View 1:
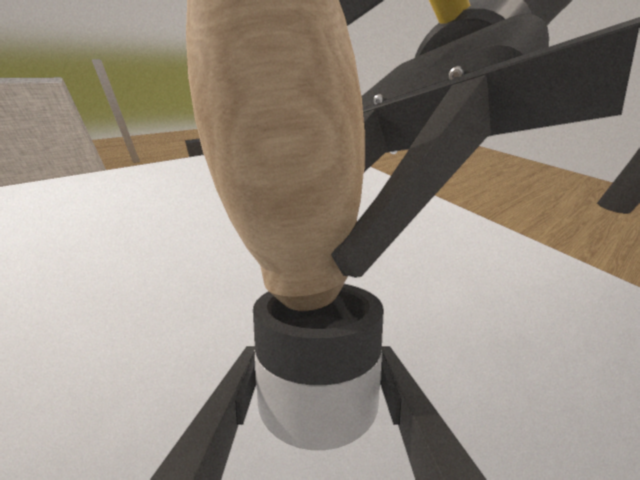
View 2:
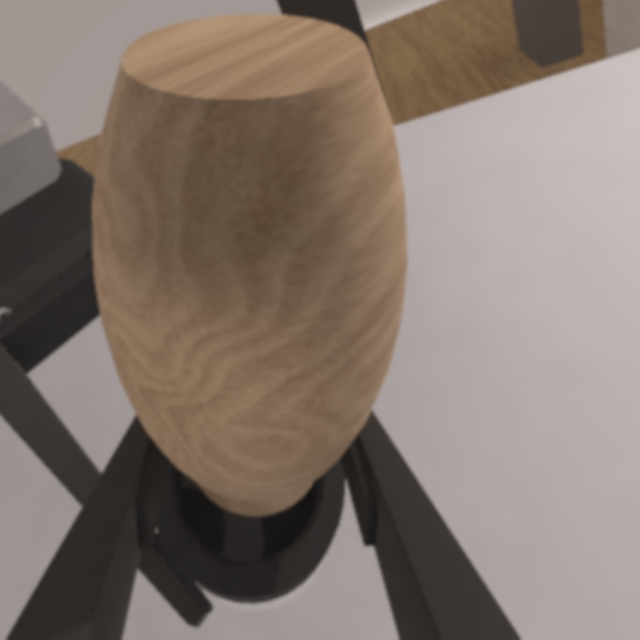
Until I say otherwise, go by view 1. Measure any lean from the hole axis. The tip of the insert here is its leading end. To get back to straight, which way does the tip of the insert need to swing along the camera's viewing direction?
Toward the camera
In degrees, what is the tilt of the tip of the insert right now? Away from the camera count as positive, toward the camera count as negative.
+5°
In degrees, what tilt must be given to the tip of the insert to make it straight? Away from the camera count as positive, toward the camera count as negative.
-5°
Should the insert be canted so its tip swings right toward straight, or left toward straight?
Left
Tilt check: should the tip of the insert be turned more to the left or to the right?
left
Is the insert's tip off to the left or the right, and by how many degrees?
The right, 8°
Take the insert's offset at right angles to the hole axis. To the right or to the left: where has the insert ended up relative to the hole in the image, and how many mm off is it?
To the left, 2.5 mm
